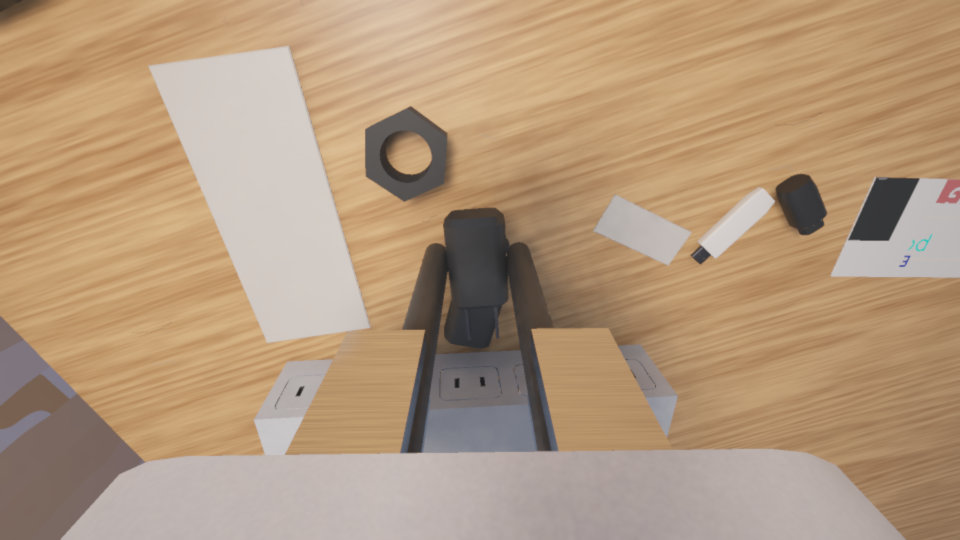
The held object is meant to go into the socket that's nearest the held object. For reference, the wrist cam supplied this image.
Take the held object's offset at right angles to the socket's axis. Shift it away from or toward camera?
Away

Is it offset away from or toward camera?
Toward

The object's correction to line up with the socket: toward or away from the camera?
Away

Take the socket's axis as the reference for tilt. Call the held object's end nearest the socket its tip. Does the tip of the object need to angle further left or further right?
Further left

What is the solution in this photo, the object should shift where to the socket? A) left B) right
A

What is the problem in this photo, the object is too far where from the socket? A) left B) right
B
